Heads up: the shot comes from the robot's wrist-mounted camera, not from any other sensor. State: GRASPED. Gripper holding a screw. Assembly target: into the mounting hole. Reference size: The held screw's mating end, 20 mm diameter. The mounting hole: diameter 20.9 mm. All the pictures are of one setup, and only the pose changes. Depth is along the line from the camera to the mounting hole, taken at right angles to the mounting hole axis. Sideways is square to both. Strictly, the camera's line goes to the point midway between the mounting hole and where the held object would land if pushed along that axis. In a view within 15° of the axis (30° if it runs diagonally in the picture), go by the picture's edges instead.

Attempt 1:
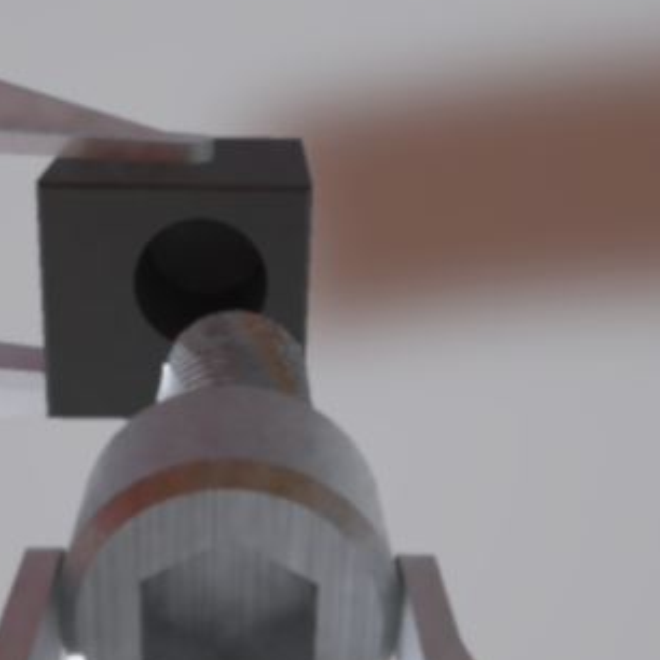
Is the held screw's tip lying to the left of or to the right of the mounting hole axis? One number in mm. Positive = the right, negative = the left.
6.0
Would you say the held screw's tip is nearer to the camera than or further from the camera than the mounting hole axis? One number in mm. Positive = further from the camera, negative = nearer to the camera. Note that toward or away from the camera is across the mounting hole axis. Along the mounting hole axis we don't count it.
5.3
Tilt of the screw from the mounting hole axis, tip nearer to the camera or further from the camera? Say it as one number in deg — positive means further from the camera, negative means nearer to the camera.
0.0
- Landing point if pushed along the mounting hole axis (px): (236, 320)
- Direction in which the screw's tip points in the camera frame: [0.02, -0.38, 0.92]
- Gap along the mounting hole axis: 25.9 mm

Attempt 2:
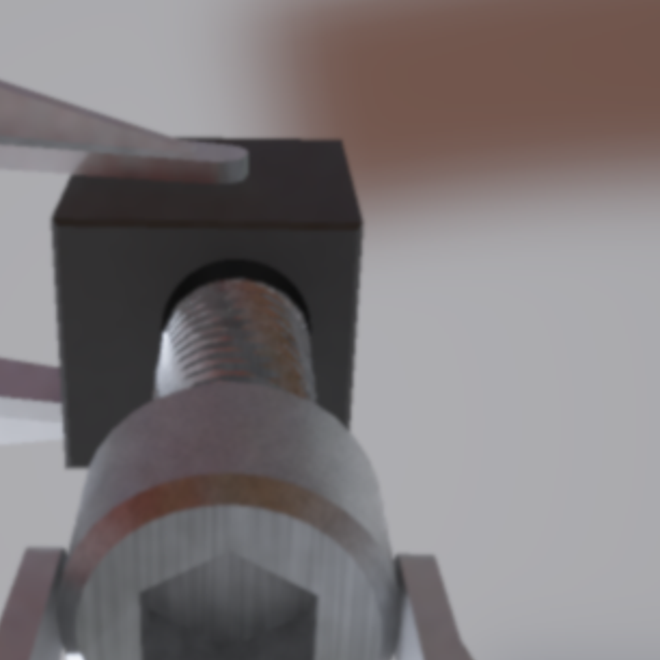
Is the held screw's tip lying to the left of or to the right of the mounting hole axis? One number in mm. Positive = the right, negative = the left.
0.0
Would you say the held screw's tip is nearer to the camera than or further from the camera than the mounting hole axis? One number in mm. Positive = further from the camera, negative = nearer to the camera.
0.0
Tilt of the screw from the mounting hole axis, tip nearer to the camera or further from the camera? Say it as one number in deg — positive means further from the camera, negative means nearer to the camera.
0.0
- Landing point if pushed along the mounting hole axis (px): (236, 330)
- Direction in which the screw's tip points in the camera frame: [0.02, -0.46, 0.89]
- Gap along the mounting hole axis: 5.0 mm

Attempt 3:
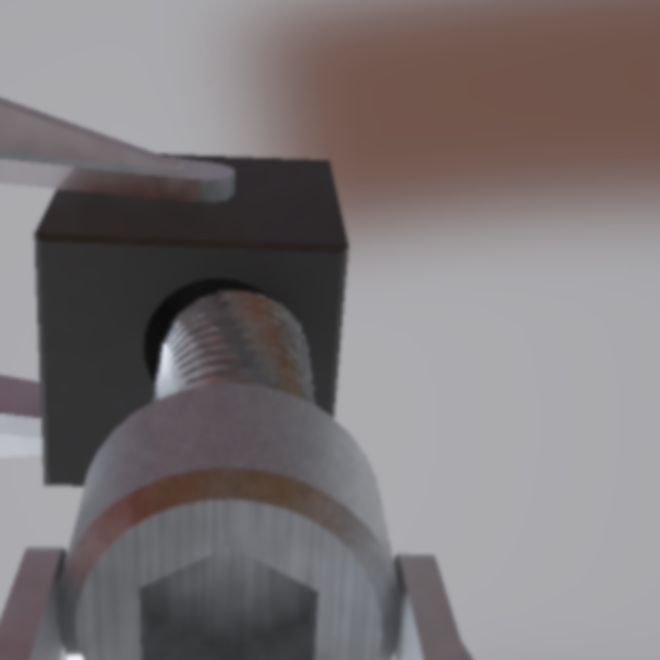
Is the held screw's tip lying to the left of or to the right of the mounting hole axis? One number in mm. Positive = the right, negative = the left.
2.3
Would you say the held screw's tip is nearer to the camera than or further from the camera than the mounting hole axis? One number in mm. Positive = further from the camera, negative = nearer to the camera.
-0.2
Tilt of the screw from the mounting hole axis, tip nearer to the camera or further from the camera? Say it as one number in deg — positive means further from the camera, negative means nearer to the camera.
1.2
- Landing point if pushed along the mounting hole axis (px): (235, 348)
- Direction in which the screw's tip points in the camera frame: [0.02, -0.43, 0.90]
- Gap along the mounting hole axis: 2.5 mm

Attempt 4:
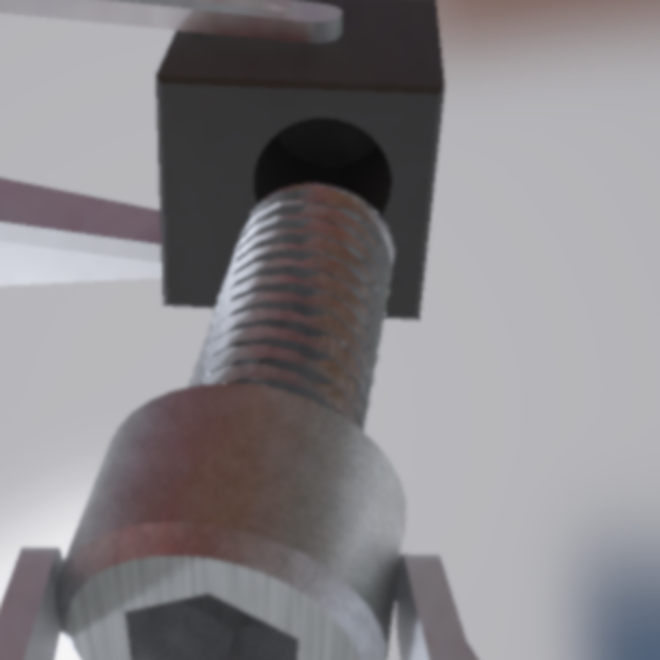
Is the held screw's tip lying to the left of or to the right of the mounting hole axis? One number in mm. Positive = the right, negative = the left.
0.4
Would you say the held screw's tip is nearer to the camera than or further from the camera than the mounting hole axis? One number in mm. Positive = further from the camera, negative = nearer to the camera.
-5.5
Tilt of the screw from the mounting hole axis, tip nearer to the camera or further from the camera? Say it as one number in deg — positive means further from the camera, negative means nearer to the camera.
-8.6
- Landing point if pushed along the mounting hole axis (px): (328, 150)
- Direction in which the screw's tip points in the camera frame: [0.21, -0.68, 0.70]
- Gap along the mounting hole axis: 31.4 mm

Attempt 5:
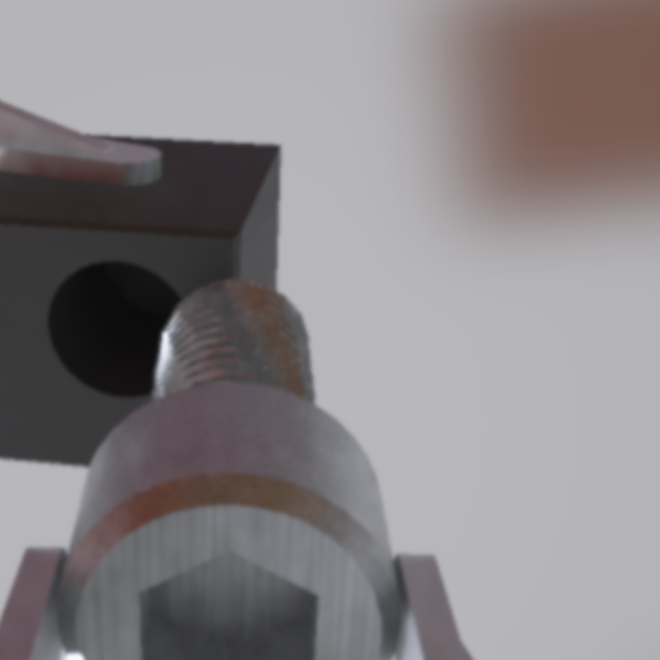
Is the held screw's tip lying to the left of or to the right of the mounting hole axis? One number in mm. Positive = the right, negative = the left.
15.1
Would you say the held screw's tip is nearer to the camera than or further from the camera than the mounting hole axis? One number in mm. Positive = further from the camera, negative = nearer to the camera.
-7.8
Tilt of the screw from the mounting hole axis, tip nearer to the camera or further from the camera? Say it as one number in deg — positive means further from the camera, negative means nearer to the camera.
4.0
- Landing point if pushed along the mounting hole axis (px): (239, 334)
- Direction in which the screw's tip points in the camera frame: [0.02, -0.46, 0.89]
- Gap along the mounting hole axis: 3.5 mm

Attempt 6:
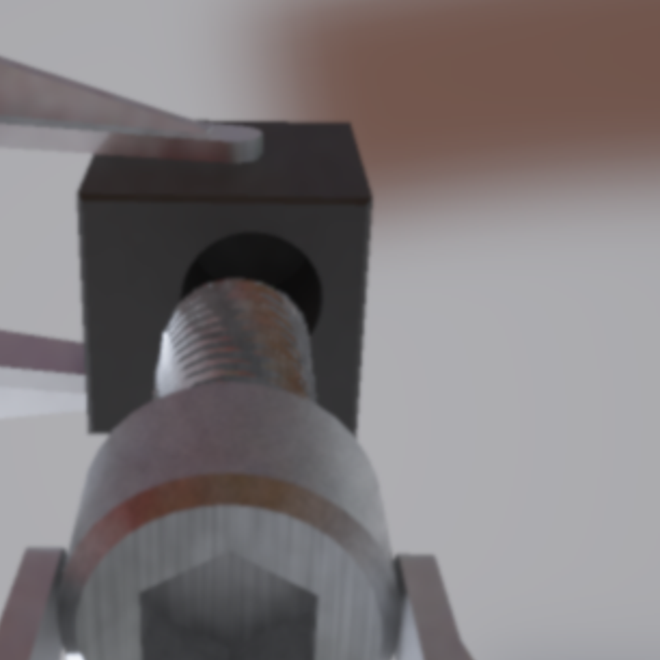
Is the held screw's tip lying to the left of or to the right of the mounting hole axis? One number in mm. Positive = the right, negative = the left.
-2.2
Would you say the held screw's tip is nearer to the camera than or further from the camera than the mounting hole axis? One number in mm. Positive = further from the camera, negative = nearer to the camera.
0.3
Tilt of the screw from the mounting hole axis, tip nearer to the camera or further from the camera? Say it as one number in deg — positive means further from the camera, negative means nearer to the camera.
0.0
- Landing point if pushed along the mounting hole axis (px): (236, 302)
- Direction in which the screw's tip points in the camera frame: [0.02, -0.46, 0.89]
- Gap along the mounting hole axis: 15.3 mm

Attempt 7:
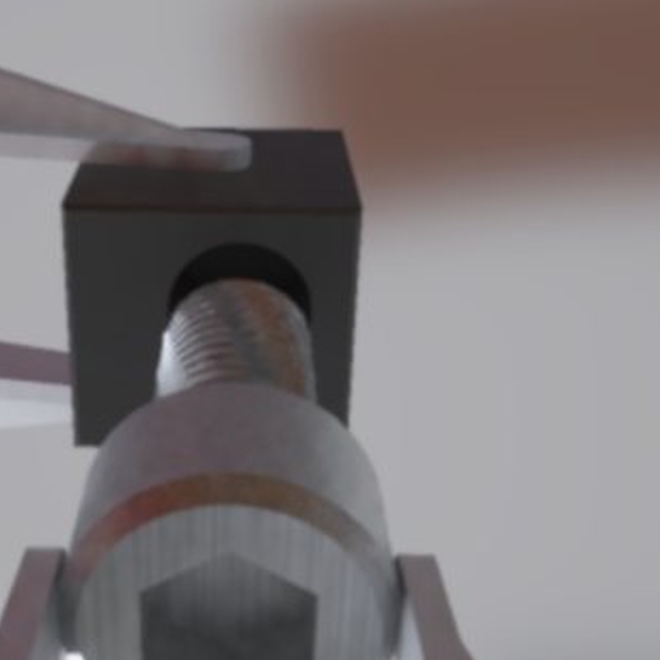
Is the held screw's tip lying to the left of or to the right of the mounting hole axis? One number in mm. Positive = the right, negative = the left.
-0.3
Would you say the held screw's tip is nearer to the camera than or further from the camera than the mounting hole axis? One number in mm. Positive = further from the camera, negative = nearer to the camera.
0.1
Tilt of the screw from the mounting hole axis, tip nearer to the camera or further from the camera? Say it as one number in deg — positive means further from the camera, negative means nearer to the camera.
0.0
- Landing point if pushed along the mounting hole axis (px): (237, 312)
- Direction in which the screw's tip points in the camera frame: [0.02, -0.46, 0.89]
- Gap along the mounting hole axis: 11.6 mm
